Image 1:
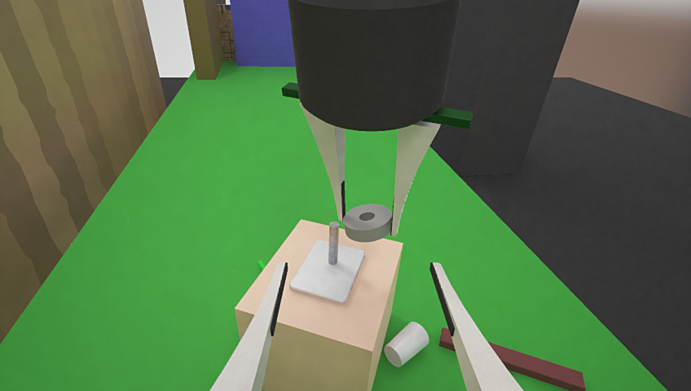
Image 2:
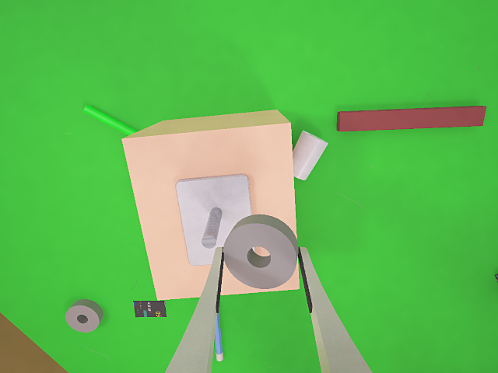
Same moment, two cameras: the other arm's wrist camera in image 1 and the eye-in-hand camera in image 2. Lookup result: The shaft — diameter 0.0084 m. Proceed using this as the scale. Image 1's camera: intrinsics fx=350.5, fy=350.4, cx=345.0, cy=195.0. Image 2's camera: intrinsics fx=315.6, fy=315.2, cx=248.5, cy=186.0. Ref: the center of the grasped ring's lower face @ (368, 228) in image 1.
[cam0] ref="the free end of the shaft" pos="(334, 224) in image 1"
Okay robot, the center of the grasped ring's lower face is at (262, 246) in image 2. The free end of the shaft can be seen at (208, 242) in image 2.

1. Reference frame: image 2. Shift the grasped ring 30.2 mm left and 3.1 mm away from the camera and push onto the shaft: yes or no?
No. Tilt the grasped ring's back end 13° right and 2° toward the camera, pivoting on its leading end. Then make that move, and guide it straight on.
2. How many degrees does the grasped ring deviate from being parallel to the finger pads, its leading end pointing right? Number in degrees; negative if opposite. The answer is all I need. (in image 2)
13
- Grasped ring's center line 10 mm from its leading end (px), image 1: (367, 217)
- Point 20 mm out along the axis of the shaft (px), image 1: (335, 204)
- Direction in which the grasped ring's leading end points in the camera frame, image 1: [0.17, 0.87, 0.46]
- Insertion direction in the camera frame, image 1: [-0.05, 0.85, 0.53]
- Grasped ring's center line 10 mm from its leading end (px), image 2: (259, 255)
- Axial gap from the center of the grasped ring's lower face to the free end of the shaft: 5.9 mm
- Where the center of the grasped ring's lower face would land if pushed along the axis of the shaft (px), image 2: (262, 241)
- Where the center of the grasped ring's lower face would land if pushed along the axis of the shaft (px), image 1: (368, 234)
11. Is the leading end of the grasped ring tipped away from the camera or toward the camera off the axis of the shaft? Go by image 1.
Toward
